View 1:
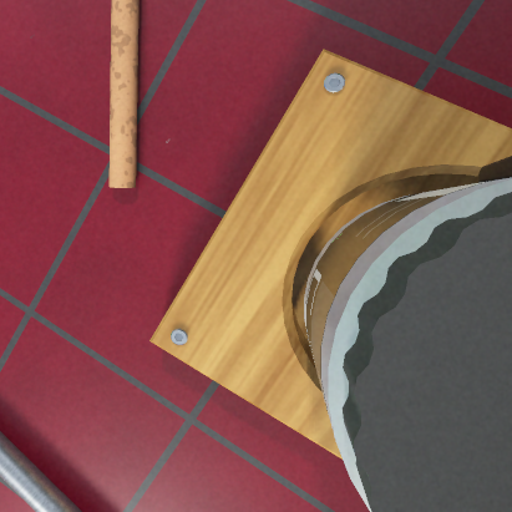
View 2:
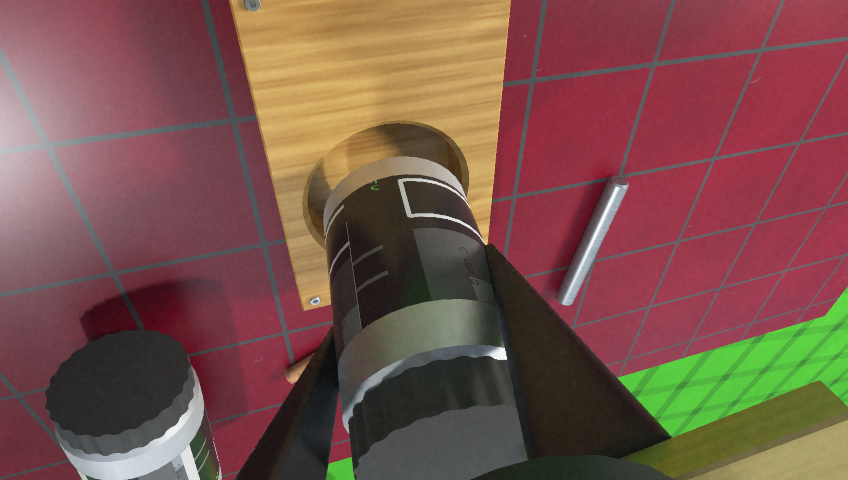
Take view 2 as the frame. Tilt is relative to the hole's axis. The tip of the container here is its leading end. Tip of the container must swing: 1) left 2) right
1
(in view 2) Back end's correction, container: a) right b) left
a
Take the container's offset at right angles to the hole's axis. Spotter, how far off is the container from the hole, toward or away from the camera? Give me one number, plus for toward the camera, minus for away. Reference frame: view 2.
-1.5 mm
